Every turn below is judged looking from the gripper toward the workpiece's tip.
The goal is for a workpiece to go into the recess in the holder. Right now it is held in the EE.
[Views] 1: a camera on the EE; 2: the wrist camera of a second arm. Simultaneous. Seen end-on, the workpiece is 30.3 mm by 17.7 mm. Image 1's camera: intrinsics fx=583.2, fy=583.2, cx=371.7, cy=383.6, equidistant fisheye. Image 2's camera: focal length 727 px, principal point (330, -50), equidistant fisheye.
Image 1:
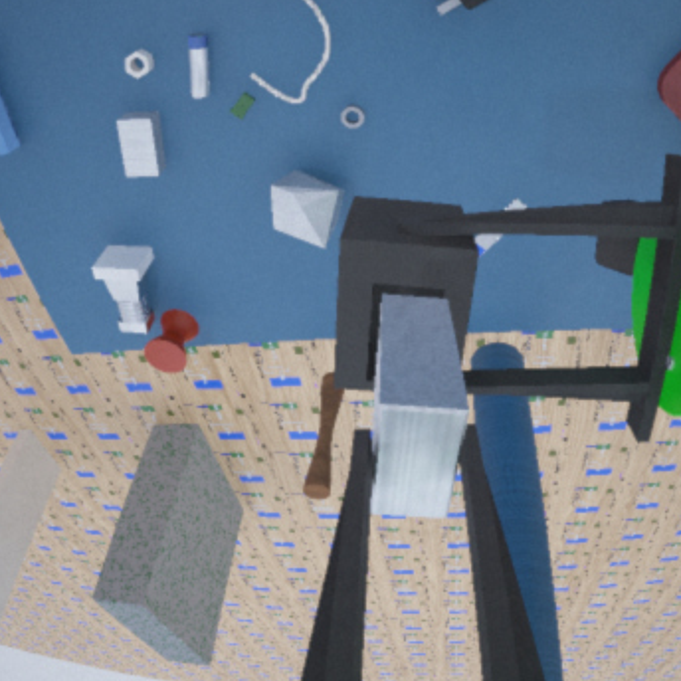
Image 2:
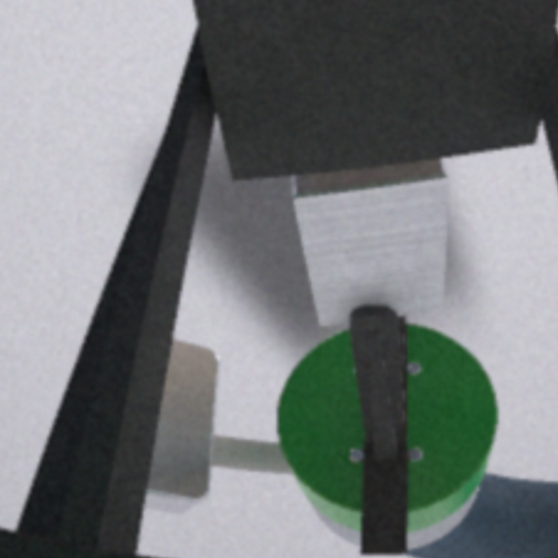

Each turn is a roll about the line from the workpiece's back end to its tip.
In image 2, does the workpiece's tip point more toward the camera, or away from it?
toward

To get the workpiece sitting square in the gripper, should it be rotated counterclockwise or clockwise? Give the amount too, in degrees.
counterclockwise, 8.0°
